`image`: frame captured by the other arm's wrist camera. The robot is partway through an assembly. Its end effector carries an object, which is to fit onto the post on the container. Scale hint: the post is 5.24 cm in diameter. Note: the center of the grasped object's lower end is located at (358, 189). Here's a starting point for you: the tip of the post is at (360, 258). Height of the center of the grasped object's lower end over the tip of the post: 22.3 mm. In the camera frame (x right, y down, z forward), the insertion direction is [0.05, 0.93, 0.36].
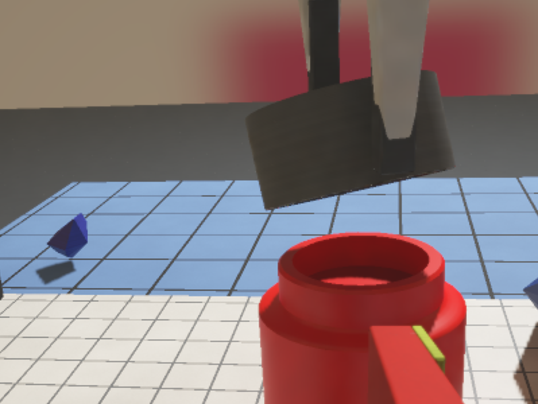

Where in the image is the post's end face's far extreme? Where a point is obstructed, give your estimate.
(359, 231)

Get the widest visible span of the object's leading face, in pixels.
195

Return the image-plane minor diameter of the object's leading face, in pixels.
3

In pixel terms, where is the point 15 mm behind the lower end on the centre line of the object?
(348, 141)

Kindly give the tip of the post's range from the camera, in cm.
23.3 cm

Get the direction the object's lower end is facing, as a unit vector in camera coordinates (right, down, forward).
[0.22, 0.97, 0.06]

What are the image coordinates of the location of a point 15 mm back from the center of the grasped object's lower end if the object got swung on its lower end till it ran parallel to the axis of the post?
(358, 141)

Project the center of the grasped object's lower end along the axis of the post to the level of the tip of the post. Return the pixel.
(359, 257)

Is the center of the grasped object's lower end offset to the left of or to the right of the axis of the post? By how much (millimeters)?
0 mm

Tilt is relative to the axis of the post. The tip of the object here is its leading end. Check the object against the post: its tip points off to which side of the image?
Right

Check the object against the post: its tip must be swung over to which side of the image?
Left

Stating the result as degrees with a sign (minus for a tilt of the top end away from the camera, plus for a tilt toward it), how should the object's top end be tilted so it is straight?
+17°

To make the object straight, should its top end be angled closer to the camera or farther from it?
It should be angled closer to the camera.

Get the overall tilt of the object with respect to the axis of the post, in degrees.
20
